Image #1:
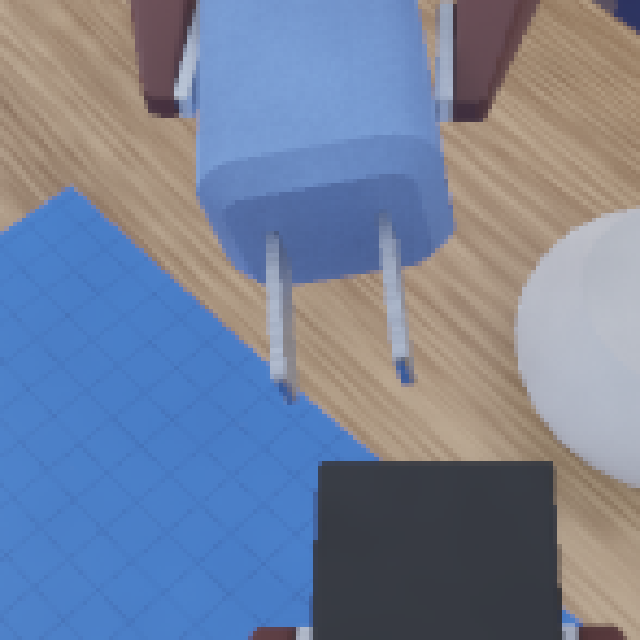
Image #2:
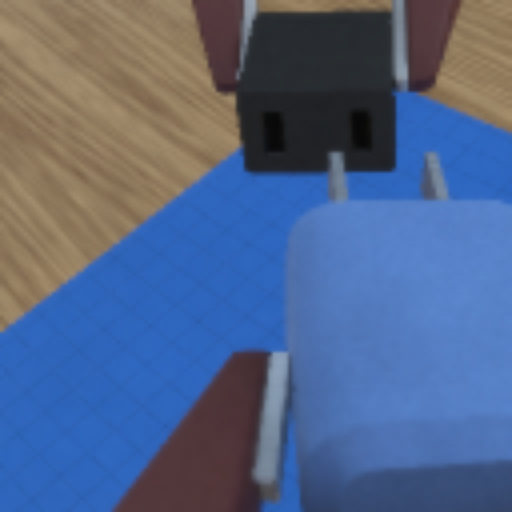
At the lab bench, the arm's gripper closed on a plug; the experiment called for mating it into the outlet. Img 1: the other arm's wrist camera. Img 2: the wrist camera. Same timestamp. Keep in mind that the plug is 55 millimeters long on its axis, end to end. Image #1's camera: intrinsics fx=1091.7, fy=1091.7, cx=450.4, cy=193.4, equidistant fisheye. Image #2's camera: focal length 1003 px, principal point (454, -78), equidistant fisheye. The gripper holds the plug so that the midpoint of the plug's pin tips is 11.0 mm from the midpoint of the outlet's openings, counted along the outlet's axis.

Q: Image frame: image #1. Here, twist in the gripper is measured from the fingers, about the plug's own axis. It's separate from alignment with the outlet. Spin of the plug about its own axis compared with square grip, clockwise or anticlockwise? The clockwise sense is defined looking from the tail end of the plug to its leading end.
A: Clockwise
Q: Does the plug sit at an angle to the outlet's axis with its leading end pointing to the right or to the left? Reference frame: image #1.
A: Right
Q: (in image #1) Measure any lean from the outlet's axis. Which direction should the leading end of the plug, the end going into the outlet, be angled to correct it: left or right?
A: left
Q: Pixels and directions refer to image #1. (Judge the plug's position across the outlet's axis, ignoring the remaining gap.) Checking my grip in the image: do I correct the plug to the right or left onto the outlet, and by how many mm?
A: Right, 9 mm
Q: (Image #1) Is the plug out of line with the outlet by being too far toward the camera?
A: Yes
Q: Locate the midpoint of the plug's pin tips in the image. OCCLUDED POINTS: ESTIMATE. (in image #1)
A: (344, 383)
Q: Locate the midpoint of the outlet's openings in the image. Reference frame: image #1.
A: (436, 489)
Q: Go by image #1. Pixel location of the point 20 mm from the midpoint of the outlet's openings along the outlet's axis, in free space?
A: (435, 317)
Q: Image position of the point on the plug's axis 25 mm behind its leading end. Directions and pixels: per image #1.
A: (328, 190)
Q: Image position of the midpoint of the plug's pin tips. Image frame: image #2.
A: (381, 168)
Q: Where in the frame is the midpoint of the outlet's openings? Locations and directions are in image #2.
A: (316, 133)
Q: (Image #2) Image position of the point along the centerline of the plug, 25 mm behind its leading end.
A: (408, 299)
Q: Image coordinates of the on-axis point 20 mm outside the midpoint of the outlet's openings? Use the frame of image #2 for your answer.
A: (308, 224)
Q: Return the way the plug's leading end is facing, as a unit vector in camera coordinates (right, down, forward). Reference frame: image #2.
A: [-0.18, -0.40, 0.90]
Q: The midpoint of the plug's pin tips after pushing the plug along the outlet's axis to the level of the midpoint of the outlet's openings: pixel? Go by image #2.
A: (381, 121)
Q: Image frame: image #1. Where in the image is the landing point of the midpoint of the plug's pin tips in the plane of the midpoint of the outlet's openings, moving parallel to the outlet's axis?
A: (341, 482)
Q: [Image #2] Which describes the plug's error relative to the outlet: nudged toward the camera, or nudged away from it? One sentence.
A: It's nudged toward the camera.
